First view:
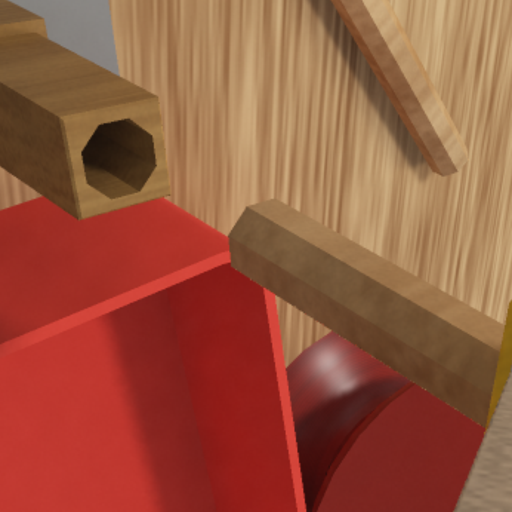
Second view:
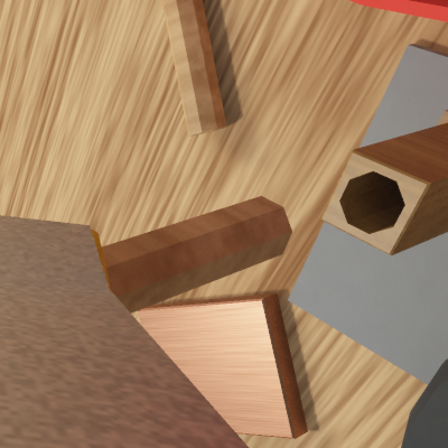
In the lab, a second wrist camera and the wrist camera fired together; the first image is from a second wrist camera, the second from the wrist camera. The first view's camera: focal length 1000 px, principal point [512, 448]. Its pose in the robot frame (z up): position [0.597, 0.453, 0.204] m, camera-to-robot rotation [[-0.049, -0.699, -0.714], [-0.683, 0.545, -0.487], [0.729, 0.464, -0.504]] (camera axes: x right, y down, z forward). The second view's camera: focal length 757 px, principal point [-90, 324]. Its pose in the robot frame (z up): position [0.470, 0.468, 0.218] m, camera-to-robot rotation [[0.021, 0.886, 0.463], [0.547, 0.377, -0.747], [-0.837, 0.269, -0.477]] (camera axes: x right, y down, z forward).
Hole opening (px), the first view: [120, 159]
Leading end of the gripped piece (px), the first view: [262, 239]
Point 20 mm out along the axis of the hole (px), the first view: [193, 203]
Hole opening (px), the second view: [371, 202]
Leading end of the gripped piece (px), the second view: [262, 228]
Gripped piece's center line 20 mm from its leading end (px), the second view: [189, 254]
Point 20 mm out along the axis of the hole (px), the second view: [313, 223]
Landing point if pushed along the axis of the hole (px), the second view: [363, 194]
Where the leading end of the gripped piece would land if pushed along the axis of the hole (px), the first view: [133, 162]

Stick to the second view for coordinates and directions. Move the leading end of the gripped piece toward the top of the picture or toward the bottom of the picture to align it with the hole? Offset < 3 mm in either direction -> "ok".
ok

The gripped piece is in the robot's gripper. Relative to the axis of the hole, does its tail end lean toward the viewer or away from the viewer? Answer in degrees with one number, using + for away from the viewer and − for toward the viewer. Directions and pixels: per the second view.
0.0
